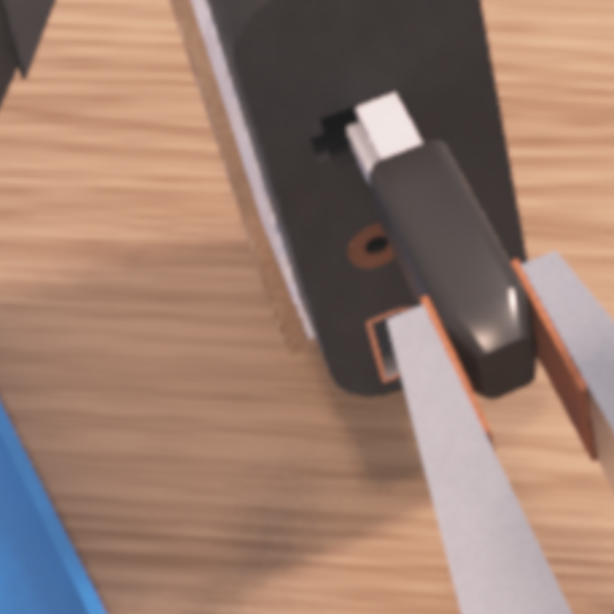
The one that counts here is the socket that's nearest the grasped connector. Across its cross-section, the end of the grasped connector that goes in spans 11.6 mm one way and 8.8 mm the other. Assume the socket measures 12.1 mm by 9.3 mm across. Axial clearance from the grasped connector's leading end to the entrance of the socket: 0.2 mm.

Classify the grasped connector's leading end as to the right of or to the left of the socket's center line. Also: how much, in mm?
Right, 6 mm
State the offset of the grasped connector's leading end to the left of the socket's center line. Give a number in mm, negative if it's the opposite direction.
-6
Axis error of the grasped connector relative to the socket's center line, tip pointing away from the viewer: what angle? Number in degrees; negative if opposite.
0
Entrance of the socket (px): (348, 137)
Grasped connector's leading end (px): (381, 125)
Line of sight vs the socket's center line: 44°
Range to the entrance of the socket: 28.0 cm
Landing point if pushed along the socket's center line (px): (381, 124)
